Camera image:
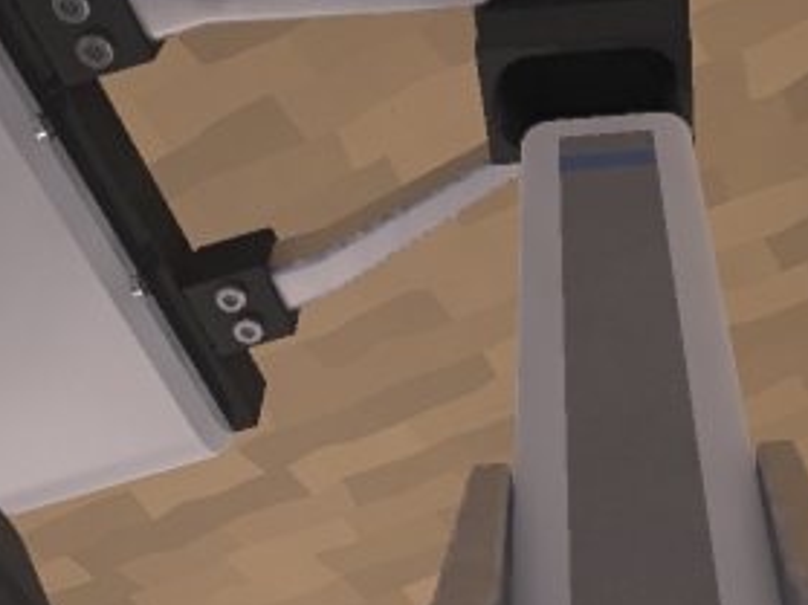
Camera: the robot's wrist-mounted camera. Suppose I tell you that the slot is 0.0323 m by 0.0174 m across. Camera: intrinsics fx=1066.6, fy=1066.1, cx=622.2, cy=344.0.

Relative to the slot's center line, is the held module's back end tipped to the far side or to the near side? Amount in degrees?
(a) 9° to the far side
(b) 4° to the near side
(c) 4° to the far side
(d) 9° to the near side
a

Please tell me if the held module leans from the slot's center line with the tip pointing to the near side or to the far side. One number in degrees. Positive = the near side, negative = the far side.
9

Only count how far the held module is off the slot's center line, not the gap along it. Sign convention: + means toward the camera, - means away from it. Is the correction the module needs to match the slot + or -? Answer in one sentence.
The correction is +.

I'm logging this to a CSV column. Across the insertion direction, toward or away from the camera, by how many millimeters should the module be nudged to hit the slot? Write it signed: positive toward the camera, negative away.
4.2

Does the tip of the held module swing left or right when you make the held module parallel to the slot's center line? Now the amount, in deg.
0°

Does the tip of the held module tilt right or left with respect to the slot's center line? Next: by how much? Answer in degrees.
0°

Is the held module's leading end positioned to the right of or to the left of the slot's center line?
right

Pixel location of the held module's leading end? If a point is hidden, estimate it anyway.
[607, 151]

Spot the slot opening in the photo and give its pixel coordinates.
[588, 101]

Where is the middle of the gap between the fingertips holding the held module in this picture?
[635, 487]

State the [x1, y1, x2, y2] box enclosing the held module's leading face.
[521, 112, 692, 189]

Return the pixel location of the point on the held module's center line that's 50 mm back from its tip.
[624, 362]

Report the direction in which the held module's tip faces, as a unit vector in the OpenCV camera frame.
[-0.06, -0.69, 0.73]

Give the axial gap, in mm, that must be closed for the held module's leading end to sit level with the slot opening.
11.9 mm

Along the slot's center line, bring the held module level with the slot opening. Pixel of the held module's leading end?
[604, 123]

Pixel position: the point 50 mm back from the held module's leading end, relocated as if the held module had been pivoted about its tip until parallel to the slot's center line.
[620, 316]
